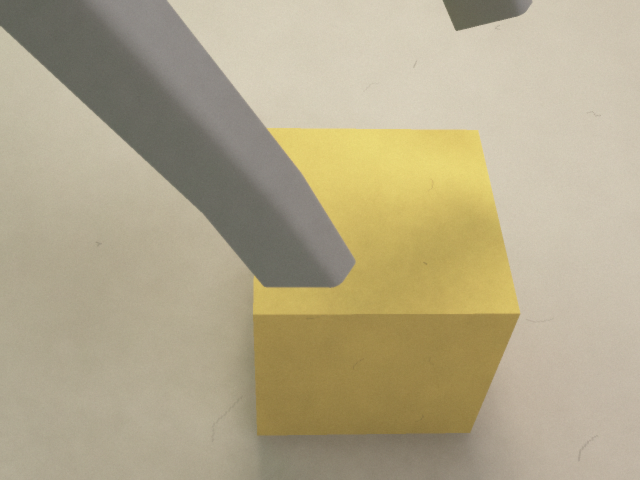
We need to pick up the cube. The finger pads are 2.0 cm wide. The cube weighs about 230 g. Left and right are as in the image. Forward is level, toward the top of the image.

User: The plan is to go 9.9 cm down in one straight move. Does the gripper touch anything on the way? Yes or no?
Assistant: Yes
